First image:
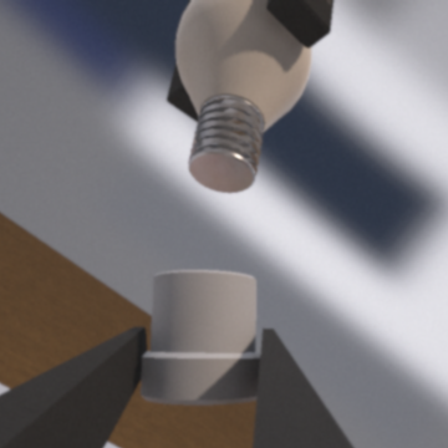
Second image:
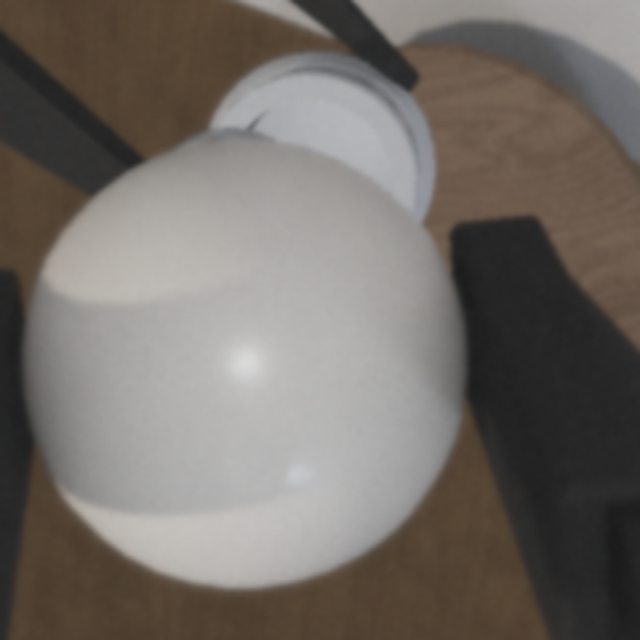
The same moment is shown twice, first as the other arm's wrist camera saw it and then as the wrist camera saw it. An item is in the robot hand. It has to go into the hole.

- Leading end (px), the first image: (221, 174)
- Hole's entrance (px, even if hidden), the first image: (205, 278)
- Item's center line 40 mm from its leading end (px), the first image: (249, 29)
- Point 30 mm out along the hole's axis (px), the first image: (209, 136)
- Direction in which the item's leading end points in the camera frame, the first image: [-0.12, 0.93, -0.35]
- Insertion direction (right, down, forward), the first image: [-0.01, 0.99, -0.10]
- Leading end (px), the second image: (230, 202)
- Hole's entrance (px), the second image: (308, 182)
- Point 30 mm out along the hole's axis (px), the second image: (285, 216)
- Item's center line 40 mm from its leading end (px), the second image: (251, 415)
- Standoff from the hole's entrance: 20.2 mm
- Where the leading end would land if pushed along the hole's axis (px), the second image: (252, 181)
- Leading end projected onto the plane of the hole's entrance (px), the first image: (219, 275)
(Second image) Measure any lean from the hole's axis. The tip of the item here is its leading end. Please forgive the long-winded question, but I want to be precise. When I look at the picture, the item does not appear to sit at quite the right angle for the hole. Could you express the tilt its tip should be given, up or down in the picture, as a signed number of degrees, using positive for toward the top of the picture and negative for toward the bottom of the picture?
-14°
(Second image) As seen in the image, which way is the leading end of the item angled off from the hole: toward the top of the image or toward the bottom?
top
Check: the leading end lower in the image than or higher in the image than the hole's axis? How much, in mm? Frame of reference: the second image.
0.0 mm
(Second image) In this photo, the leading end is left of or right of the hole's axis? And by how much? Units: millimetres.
Left, 5.3 mm
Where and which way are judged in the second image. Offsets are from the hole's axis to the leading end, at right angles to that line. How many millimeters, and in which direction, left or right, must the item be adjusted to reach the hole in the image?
5.3 mm, right
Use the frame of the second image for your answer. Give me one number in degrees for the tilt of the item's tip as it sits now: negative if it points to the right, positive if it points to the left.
+8°
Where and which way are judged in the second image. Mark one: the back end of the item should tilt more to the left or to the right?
left
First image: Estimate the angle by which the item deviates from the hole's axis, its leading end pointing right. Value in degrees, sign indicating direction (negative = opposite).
-8
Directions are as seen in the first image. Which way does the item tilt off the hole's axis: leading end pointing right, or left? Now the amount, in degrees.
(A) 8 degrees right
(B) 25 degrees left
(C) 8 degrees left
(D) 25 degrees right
C
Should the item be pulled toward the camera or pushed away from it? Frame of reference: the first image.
pushed
